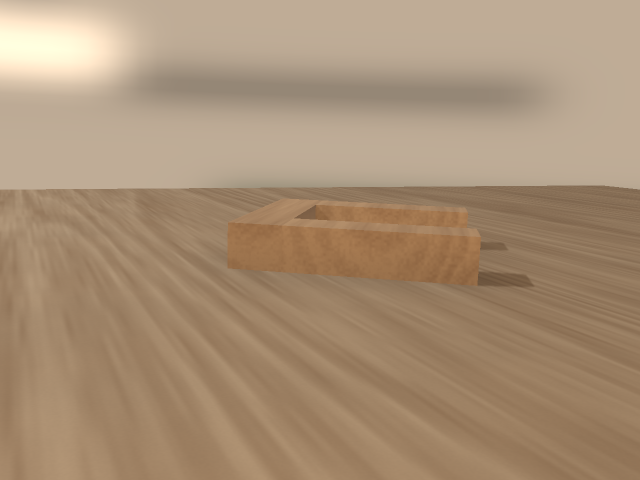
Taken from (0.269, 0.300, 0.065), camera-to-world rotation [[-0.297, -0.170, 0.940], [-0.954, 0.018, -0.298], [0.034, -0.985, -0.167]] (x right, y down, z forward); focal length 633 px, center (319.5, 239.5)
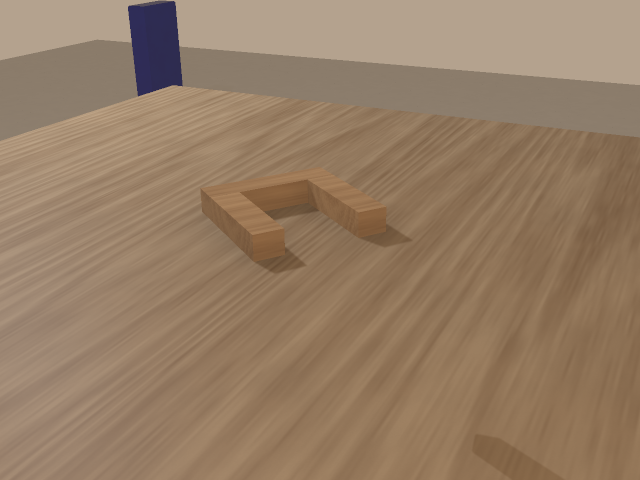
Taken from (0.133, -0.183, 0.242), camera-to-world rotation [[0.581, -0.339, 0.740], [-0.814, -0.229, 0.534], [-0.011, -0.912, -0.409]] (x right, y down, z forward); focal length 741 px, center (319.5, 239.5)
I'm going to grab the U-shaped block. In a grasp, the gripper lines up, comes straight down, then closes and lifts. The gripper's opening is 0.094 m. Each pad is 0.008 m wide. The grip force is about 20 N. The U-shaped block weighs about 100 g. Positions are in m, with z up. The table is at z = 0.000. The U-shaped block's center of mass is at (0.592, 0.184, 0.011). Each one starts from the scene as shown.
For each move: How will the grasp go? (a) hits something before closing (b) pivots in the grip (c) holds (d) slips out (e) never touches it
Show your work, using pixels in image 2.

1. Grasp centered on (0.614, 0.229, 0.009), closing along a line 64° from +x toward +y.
Open fingertips: (240, 174) and (283, 205)
Their height above the table: 0.009 m
Way in: clear.
The fingers overlap it by 0.013 m from their tips.
Width at the pads: 0.025 m
Once gripped, the pads press on it head-on.
Weight: about 100 g
Center of mass: (285, 205), 0.036 m horizontally from the middle of where it's gripped
The pads can hold that.
Answer: c

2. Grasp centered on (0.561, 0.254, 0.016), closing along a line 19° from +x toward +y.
Open fingertips: (175, 214) and (220, 177)
Their height above the table: 0.016 m
Way in: clear.
The fingers overlap it by 0.006 m from their tips.
They meet a corner or a slope.
That's too steep for friction to hold.
Answer: d

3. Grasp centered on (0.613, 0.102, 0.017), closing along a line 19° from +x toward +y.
Open fingertips: (368, 234) and (392, 191)
Their height above the table: 0.017 m
Way in: clear.
The fingers overlap it by 0.005 m from their tips.
They meet a corner or a slope.
That's too steep for friction to hold.
Answer: d

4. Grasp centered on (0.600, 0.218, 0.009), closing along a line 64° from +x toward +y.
Open fingertips: (239, 181) and (282, 213)
Their height above the table: 0.009 m
Way in: clear.
The fingers overlap it by 0.013 m from their tips.
Width at the pads: 0.025 m
Once gripped, the pads press on it head-on.
Weight: about 100 g
Center of mass: (285, 205), 0.038 m horizontally from the middle of where it's gripped
The pads can hold that.
Answer: c

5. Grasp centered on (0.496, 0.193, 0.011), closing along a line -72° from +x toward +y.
Open fingertips: (143, 234) and (255, 248)
Their height above the table: 0.011 m
Way in: a finger hits the U-shaped block at (258, 233).
Answer: a
